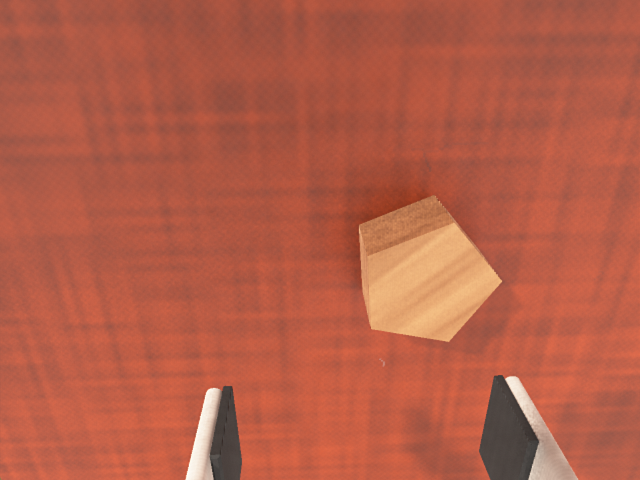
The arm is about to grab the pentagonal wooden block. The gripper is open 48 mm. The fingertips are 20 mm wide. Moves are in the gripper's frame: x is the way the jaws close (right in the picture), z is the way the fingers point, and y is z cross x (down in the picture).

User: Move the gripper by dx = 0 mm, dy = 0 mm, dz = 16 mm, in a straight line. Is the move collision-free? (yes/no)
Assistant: yes

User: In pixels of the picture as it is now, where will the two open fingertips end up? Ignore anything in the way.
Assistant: [246, 366] and [459, 358]
